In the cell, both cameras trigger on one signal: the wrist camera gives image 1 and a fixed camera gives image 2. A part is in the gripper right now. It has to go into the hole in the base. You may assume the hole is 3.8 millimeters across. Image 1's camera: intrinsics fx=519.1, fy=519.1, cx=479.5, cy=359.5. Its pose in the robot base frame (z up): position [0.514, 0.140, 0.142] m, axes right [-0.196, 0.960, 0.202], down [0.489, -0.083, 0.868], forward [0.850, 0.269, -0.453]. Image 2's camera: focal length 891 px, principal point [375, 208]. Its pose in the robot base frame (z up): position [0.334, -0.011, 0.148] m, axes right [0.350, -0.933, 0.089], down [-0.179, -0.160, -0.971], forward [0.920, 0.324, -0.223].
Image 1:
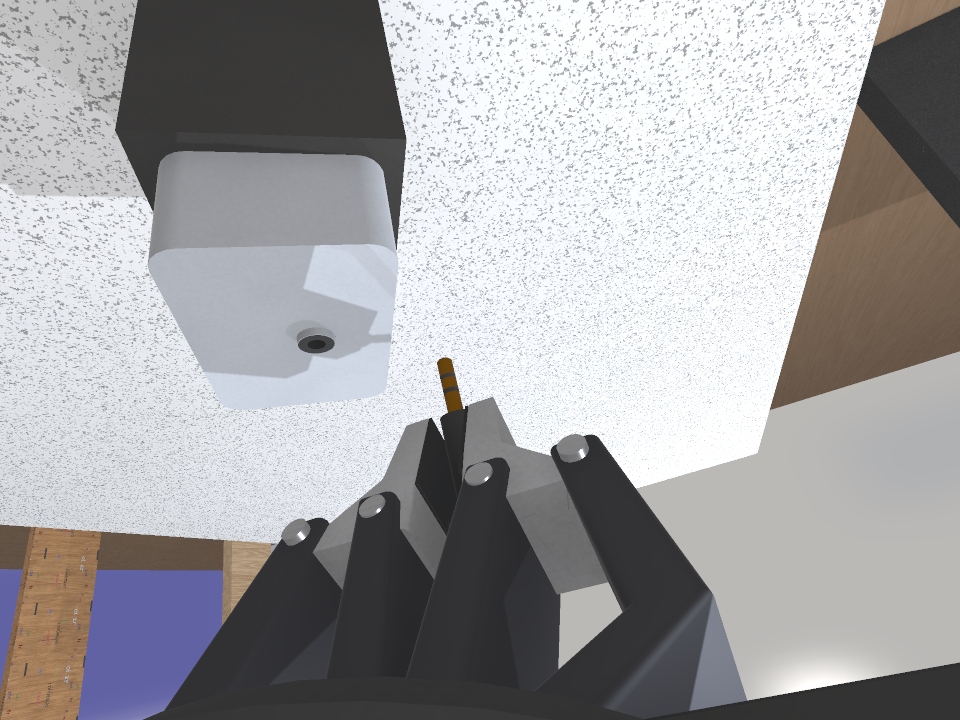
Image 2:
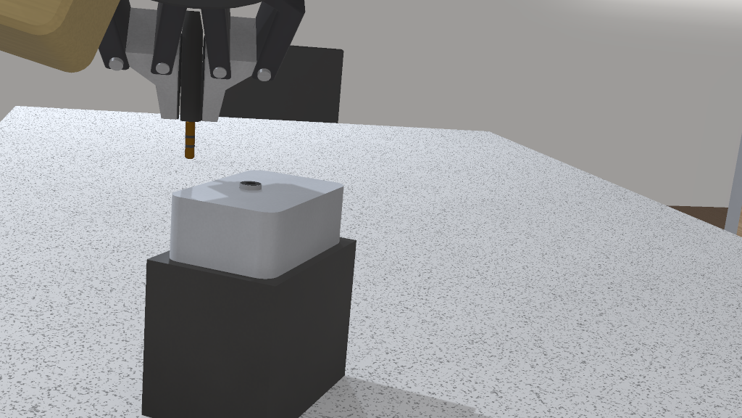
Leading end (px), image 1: [443, 359]
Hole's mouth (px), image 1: [316, 344]
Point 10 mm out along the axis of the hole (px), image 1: [319, 386]
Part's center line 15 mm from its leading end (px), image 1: [457, 420]
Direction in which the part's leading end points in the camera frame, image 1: [-0.23, -0.87, 0.43]
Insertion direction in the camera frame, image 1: [-0.20, -0.87, 0.45]
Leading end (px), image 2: [189, 158]
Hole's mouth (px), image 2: [250, 183]
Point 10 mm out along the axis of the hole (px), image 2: [252, 155]
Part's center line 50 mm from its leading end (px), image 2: [192, 20]
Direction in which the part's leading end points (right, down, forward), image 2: [-0.06, 0.98, 0.20]
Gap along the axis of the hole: 4.8 mm
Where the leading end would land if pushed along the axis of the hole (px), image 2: [189, 171]
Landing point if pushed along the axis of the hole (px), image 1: [440, 342]
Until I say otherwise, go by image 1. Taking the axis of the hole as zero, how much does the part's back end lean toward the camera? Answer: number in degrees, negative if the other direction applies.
-1.2
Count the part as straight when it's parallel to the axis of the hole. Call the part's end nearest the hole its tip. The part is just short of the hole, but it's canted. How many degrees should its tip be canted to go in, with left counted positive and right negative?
-1.8°
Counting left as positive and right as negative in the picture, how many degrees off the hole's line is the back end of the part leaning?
-1.8°
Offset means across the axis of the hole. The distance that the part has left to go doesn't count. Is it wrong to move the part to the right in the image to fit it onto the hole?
Yes
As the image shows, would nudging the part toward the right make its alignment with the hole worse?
Yes
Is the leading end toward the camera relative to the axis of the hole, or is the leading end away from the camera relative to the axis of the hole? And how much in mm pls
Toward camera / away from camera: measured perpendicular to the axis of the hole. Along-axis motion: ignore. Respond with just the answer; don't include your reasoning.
Away, 5.8 mm
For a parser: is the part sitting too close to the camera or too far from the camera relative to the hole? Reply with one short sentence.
It is too far from the camera.
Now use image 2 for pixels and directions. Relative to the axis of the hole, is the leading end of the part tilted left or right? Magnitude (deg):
Right, 1.2°
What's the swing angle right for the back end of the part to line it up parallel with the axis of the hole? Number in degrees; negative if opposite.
1.2
